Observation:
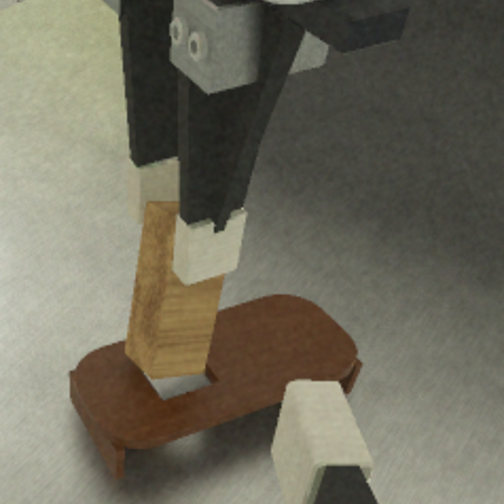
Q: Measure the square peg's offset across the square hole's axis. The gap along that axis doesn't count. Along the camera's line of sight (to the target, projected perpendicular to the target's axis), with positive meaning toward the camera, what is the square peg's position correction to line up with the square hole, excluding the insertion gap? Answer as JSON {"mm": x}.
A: {"mm": -2.4}

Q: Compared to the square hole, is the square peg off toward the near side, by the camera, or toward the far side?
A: Toward the near side, 2.4 mm.

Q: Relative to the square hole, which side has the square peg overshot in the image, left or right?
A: Left

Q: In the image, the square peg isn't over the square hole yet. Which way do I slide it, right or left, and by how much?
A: Right, 4.6 mm

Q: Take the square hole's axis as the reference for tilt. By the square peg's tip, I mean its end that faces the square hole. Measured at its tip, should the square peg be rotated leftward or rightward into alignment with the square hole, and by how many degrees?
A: Rightward, 4°

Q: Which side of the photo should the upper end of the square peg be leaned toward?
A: The left.

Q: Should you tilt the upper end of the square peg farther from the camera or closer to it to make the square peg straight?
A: closer
